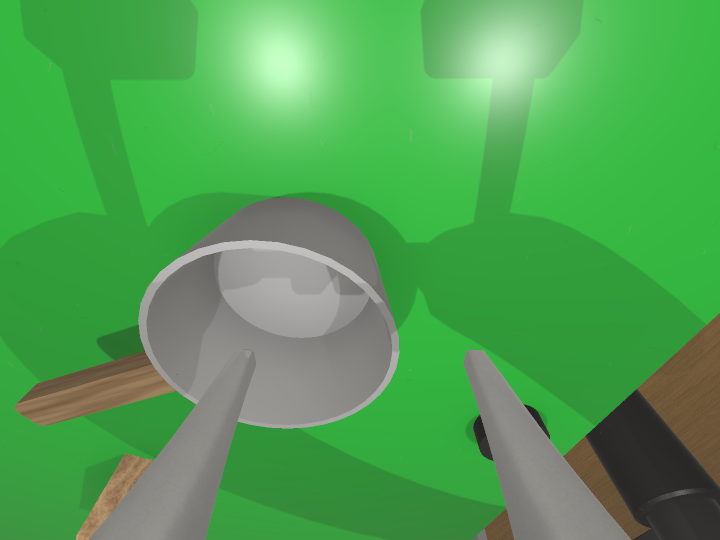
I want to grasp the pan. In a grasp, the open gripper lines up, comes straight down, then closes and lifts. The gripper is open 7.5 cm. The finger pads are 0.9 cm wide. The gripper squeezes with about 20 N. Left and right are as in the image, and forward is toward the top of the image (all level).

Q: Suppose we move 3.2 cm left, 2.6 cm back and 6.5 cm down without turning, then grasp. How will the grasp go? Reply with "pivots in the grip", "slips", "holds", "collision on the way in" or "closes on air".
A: collision on the way in

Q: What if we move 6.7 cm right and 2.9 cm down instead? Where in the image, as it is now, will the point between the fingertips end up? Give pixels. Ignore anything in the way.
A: (514, 306)

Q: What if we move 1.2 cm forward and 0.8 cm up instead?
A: (359, 348)
